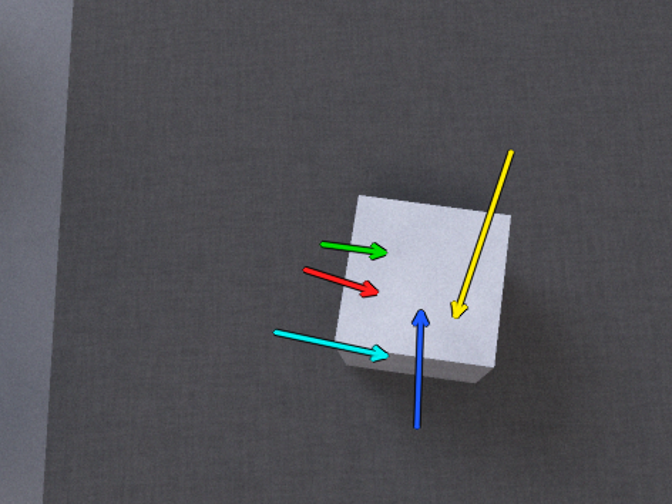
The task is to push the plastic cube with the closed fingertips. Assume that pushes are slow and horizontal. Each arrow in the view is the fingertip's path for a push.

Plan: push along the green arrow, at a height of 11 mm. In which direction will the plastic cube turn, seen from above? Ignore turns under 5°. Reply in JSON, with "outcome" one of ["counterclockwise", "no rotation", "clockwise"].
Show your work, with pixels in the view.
The push goes from [322, 244] to [384, 252].
In the view, it goes mostly right.
The center of mass is at [421, 296]. Projected to the push's height, it's at [420, 306].
The push's line passes above the center of mass.
Pushing right, above the center of mass, turns it clockwise.
Answer: {"outcome": "clockwise"}
